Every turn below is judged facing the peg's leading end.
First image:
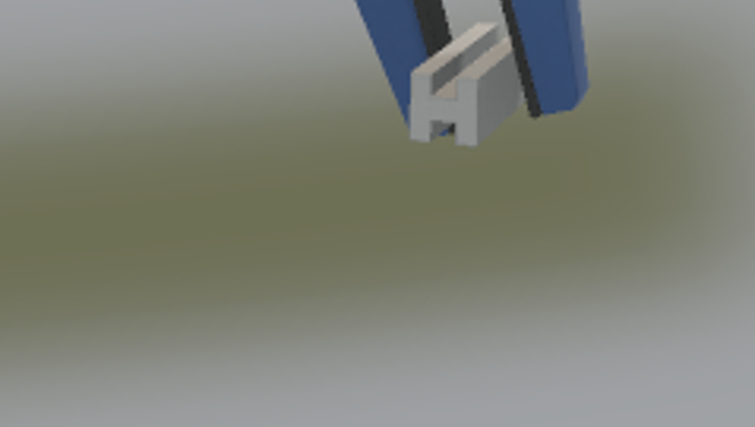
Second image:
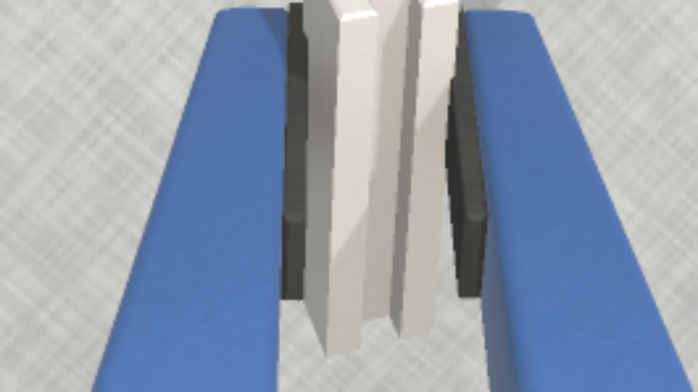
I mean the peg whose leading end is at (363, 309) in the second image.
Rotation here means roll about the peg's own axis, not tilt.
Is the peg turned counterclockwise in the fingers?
no
